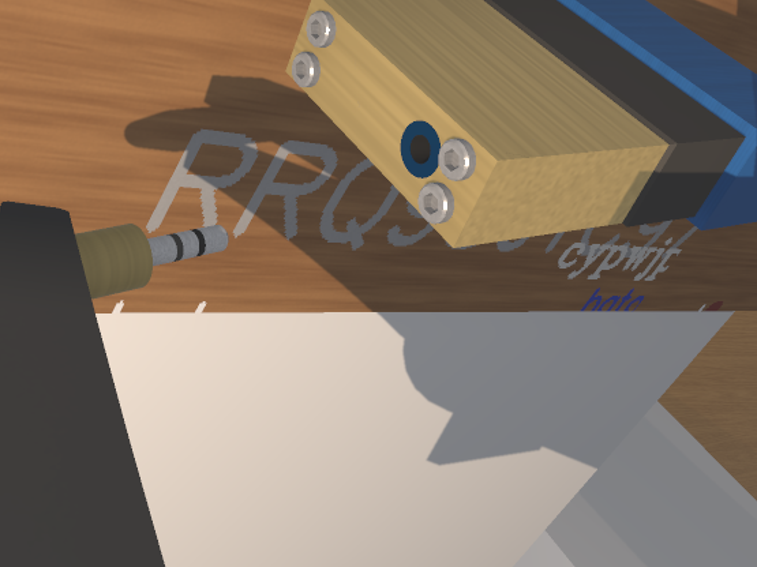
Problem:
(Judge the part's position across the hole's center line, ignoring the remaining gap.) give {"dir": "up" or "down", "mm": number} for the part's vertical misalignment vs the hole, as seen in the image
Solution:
{"dir": "down", "mm": 9.3}

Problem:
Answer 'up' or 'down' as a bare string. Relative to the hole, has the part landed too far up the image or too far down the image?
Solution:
down

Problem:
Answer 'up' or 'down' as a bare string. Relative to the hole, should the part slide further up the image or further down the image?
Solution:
up

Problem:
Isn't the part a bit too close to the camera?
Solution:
No

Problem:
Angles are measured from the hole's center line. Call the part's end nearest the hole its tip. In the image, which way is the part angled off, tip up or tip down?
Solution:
Tip up

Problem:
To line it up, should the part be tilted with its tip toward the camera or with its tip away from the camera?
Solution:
Tilt it 5° with its tip toward the camera.

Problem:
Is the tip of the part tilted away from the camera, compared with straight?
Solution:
Yes

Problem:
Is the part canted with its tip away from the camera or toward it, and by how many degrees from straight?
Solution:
Tip away from the camera, 5°
